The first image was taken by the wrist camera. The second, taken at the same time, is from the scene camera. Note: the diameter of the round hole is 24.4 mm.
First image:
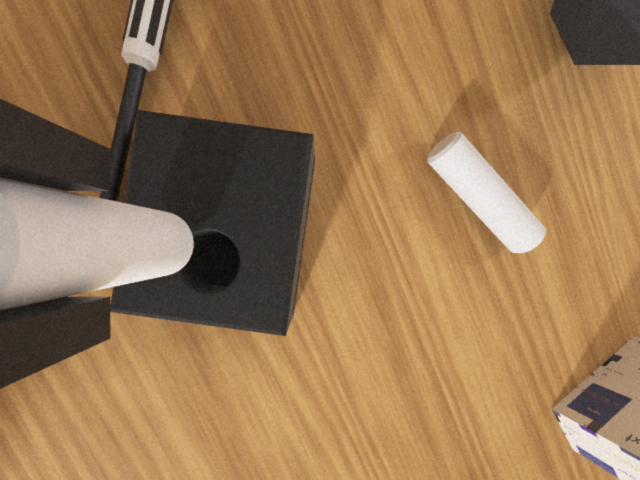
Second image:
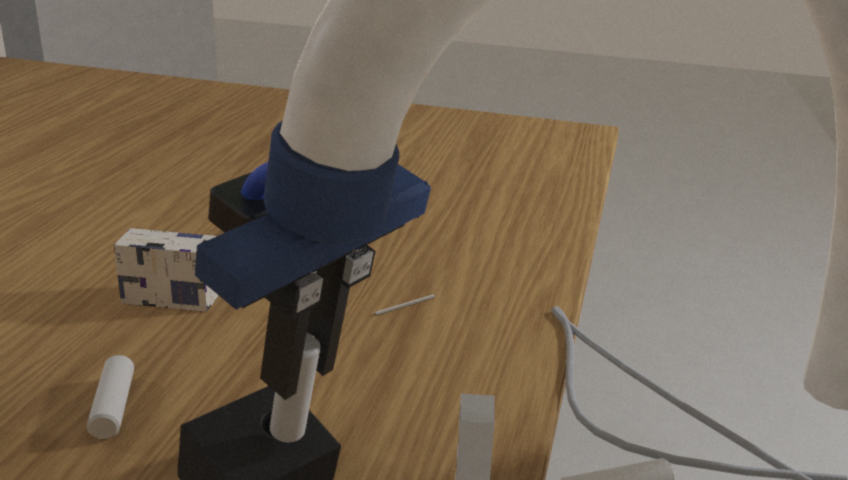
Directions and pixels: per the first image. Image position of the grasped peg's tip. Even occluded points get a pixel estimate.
(163, 243)
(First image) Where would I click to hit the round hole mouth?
(208, 261)
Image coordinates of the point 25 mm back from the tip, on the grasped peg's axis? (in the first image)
(129, 243)
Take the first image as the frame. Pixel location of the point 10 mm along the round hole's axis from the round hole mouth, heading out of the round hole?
(200, 262)
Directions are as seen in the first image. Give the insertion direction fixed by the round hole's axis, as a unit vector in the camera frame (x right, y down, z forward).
[0.00, 0.00, 1.00]
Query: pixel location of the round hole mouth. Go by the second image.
(279, 422)
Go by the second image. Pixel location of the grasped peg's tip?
(287, 430)
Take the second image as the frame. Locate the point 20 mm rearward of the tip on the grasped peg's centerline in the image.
(290, 410)
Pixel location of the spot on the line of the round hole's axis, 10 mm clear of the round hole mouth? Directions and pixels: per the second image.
(281, 413)
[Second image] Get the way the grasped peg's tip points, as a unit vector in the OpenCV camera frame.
[-0.20, 0.79, 0.58]
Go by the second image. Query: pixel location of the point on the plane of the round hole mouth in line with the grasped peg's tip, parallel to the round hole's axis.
(285, 440)
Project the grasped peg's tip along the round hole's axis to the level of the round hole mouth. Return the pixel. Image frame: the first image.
(174, 243)
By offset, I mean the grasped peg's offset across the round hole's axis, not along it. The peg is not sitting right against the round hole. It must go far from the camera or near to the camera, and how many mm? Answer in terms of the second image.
Far from the camera, by 14.3 mm.
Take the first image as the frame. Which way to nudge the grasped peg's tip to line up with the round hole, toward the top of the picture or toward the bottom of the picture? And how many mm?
Down, 8.0 mm
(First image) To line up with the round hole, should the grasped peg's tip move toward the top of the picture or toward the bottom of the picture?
Down
